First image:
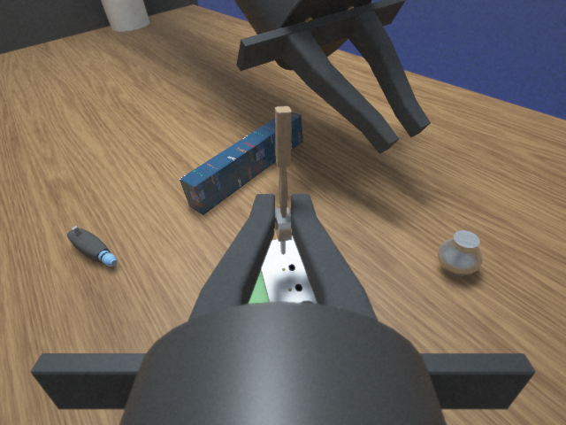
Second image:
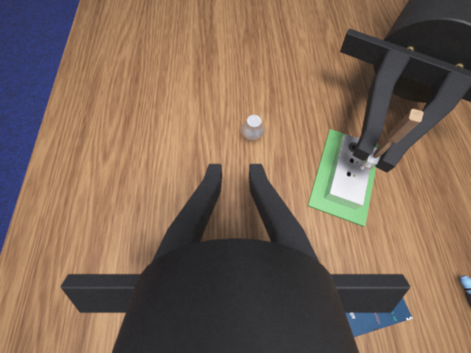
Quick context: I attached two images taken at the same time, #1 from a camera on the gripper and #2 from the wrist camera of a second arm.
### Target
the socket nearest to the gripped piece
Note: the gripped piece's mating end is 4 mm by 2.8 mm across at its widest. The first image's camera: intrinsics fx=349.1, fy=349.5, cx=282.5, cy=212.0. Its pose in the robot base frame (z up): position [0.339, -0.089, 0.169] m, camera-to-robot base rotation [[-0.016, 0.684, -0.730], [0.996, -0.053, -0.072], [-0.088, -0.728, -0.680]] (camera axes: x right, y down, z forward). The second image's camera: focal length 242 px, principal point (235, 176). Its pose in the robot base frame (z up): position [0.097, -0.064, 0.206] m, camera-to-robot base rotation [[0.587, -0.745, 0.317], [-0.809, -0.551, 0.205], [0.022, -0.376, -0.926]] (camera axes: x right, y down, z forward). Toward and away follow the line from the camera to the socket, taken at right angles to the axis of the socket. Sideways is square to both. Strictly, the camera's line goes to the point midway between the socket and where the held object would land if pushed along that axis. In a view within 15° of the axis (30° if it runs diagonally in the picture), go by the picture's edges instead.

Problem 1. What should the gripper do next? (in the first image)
Swing the gripped piece's top 6° left and 7° to the near side, pivoting on its tip. Turn it 3° counterclockwise, as seen from its top. Shift the gripped piece 3.6 mm right and 1.6 mm to the far side. Then guide it straight in.
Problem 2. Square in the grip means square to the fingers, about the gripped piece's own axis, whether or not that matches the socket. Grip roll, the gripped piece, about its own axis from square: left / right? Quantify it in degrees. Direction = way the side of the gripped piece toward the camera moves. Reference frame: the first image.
Hard to tell from this view: somewhere between 25° left and 15° right. I'd look again from closer, or from another side.
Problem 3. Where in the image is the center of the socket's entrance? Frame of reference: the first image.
(291, 267)
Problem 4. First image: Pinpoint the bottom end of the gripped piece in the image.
(283, 252)
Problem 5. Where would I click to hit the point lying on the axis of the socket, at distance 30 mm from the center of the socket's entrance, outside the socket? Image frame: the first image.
(287, 229)
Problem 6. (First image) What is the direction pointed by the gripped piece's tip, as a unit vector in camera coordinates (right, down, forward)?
[0.00, 0.81, 0.58]
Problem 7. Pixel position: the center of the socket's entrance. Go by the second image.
(348, 174)
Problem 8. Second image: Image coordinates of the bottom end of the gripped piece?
(362, 167)
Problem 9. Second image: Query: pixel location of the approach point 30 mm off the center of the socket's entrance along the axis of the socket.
(367, 158)
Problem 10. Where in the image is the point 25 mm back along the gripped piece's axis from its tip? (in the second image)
(375, 154)
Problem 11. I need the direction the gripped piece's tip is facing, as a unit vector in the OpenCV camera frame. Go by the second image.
[0.12, 0.32, 0.94]
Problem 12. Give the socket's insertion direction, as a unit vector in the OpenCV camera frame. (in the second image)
[-0.02, 0.38, 0.93]
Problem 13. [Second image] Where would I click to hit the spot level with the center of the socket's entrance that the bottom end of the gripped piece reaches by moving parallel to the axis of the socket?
(353, 174)
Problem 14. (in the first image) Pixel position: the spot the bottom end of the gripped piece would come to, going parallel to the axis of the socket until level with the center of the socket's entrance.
(285, 270)
